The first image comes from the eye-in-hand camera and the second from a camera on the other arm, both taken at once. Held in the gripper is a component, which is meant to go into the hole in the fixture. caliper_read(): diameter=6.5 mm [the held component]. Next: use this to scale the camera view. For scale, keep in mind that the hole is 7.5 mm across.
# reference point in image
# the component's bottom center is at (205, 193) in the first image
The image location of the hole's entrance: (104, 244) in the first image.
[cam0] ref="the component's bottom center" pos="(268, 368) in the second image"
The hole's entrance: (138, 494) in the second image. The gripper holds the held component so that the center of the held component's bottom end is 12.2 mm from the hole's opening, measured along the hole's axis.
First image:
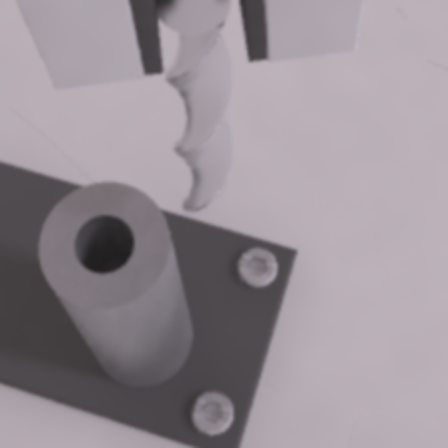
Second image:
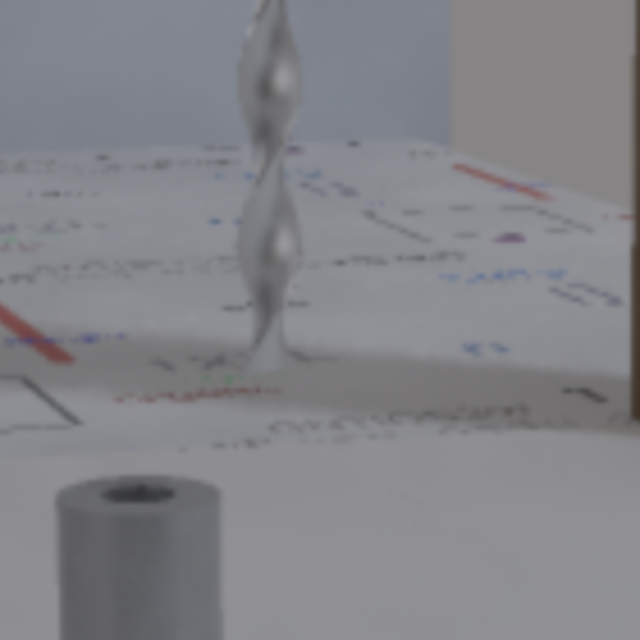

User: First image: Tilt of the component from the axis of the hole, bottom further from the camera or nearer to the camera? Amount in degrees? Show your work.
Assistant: Bottom at (205, 193)
30 mm back along its center line: (197, 70)
If it were straight, that would be at (191, 84)
The difference has a component of 11.9 px further from the camera
At about 9.83 px/mm, that's 11.9 / 9.83 = 1.2 mm
Its tail end leans asin(1.2 / 30) = 2° that way, so its bottom points nearer to the camera
So: nearer, 2°
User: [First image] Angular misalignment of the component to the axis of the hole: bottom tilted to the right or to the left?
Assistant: left
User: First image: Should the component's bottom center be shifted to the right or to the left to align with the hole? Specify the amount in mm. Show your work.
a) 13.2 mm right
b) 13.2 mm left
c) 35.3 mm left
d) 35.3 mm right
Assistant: Bottom at (205, 193), hole at (104, 244)
Gap along the axis ≈ 12.2 mm
Pushed straight in, it lands at (210, 225)
Its miss has a component of 106.7 px to the right
Scale that way ≈ 8.09 px/mm
Offset = 106.7 / 8.09 = 13.2 mm
So: b
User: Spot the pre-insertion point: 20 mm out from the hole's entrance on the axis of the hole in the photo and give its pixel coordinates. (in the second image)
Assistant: (134, 298)
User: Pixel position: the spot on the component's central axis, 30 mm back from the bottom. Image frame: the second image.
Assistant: (269, 69)
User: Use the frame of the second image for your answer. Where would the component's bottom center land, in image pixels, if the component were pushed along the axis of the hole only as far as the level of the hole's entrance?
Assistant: (269, 486)
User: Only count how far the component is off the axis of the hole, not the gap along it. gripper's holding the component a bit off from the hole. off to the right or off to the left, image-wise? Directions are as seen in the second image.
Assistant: to the right
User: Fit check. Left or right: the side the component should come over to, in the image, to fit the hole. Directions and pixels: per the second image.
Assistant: Left
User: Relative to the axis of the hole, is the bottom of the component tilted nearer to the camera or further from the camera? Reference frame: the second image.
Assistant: nearer
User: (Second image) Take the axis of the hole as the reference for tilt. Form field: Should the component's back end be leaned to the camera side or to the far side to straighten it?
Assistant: The back end should be leaned 3° to the camera side.
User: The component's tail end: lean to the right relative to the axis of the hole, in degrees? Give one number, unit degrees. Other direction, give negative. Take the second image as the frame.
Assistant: 1
